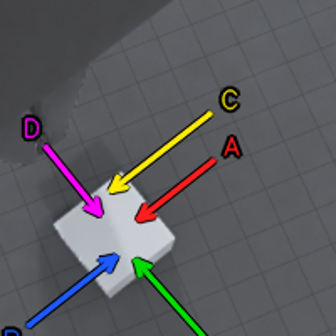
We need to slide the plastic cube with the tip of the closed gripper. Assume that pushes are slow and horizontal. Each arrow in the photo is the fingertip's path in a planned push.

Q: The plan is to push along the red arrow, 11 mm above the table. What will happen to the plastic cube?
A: It slides along with almost no turn.
